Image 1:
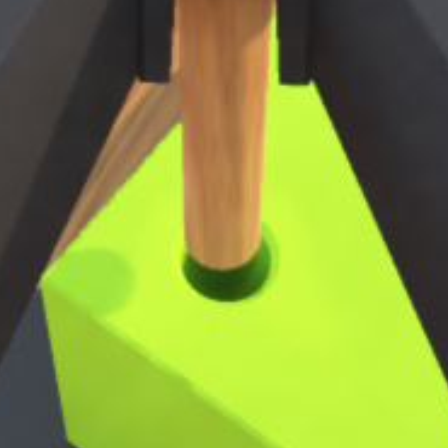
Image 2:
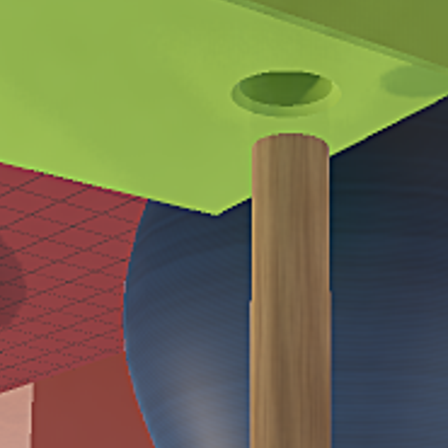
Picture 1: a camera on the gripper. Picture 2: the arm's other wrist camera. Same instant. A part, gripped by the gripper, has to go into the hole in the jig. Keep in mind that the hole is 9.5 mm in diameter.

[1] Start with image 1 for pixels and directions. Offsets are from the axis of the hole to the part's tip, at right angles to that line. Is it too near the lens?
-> Yes
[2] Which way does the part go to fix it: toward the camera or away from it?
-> Away from the camera, 0.7 mm.
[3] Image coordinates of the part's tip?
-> [222, 234]
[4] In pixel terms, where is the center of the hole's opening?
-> [226, 256]
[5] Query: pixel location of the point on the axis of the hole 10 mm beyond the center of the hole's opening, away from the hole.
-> [226, 210]
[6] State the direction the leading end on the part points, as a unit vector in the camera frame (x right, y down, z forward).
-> [0.04, 0.59, 0.80]
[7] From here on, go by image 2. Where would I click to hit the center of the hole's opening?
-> [286, 94]
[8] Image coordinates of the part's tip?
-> [290, 148]
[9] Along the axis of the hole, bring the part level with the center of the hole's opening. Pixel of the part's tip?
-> [290, 92]
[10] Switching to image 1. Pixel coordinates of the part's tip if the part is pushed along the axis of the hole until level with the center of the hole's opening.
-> [221, 262]
